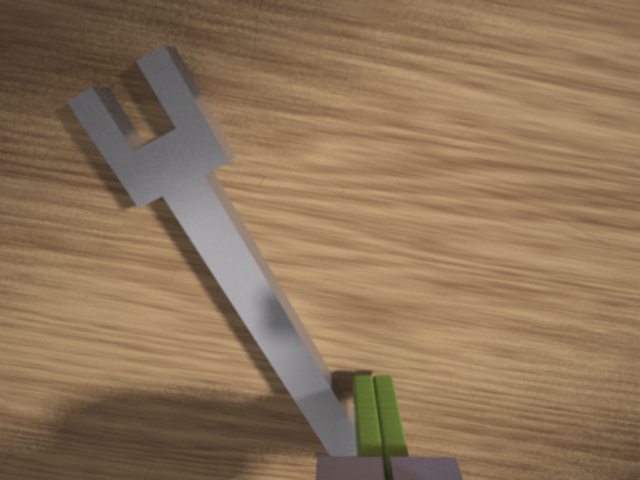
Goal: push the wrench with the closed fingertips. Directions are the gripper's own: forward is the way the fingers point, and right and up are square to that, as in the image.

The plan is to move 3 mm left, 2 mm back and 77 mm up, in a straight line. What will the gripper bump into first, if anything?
Nothing
